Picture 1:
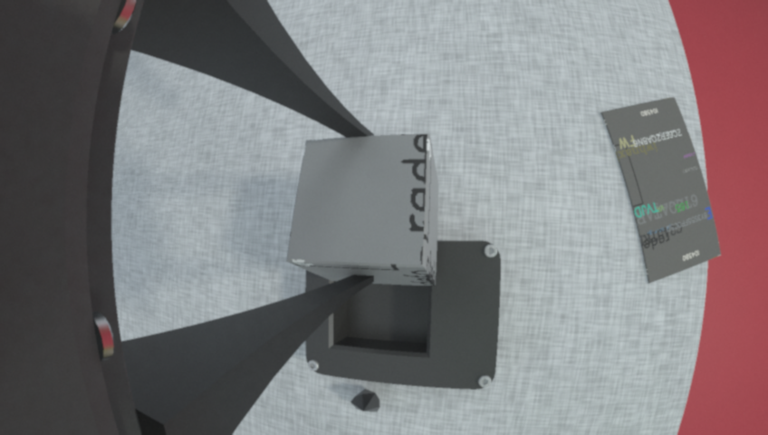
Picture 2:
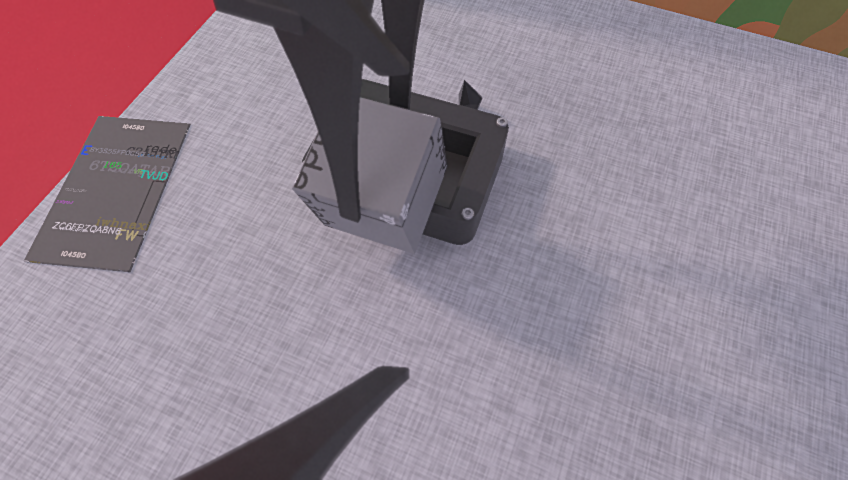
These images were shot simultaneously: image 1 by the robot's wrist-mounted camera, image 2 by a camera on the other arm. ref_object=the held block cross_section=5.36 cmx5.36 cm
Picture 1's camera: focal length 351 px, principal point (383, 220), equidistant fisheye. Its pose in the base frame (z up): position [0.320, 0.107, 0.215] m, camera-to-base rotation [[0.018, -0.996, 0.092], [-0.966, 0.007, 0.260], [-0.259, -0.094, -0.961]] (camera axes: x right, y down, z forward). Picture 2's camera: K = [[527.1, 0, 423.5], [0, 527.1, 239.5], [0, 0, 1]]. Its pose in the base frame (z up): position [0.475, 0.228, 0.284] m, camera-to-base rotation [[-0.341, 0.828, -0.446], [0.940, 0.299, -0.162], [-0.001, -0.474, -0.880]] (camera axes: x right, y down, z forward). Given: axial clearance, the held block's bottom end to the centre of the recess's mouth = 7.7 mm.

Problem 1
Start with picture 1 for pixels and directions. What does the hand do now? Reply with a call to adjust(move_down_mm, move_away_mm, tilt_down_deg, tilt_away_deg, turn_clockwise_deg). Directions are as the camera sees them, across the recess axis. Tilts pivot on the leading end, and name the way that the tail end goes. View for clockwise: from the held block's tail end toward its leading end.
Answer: adjust(36.3, 12.3, 12, 4, 0)
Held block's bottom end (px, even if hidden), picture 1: (386, 233)
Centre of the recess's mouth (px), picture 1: (378, 302)
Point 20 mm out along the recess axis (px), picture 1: (366, 307)
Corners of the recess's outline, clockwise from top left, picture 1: (332, 251), (428, 253), (426, 354), (332, 345)
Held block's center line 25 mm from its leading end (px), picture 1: (375, 218)
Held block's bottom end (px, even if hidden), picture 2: (386, 196)
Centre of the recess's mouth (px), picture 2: (419, 156)
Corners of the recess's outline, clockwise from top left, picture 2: (394, 111), (477, 134), (448, 206), (359, 179)
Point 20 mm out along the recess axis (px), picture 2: (419, 134)
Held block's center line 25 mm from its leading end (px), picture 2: (377, 177)
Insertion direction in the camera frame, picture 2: [0.00, 0.47, 0.88]
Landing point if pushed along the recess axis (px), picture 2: (387, 203)
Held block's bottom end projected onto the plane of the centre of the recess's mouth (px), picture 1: (389, 233)
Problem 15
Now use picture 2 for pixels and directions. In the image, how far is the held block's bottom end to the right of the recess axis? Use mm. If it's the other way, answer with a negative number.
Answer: -20.6
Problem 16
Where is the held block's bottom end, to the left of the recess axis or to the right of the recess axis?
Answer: Left
